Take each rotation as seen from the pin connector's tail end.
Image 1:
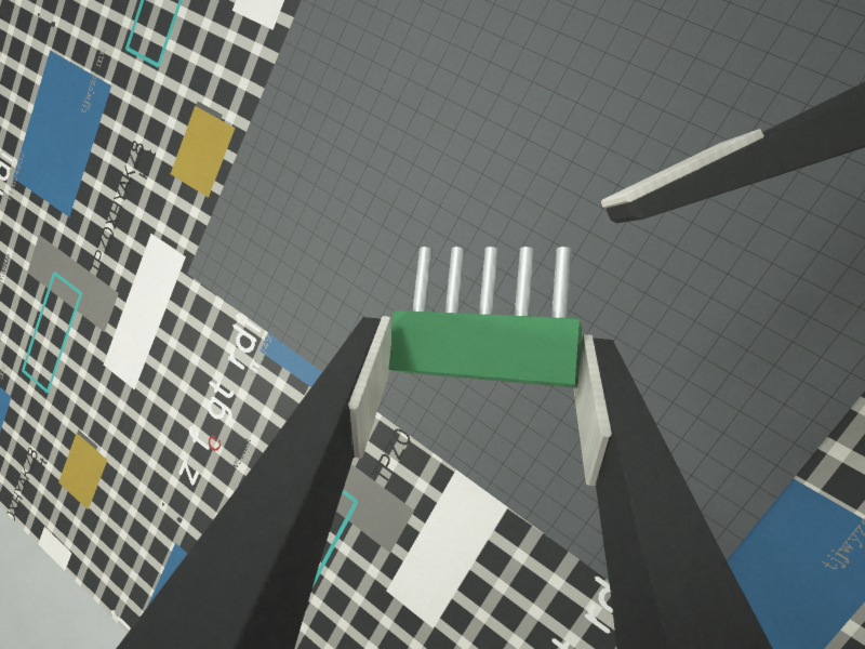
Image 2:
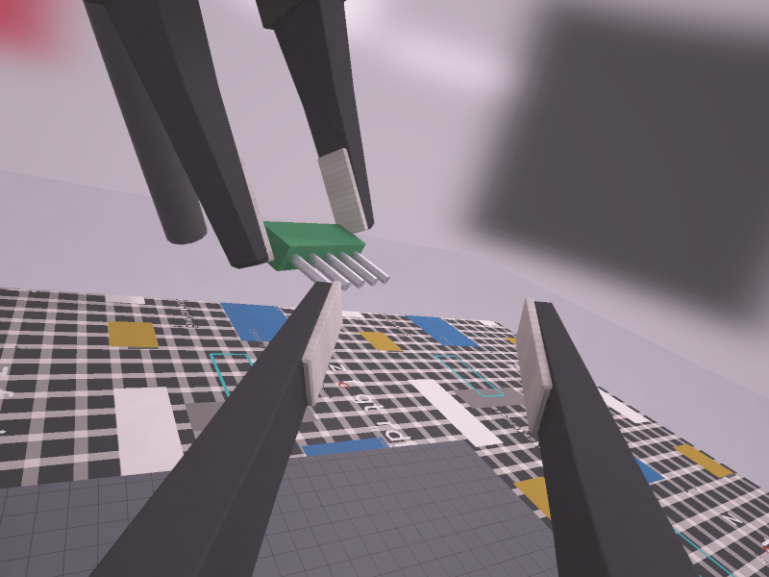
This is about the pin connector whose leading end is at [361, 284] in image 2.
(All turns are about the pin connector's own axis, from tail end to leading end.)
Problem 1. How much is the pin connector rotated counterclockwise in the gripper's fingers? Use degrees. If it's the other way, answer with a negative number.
15
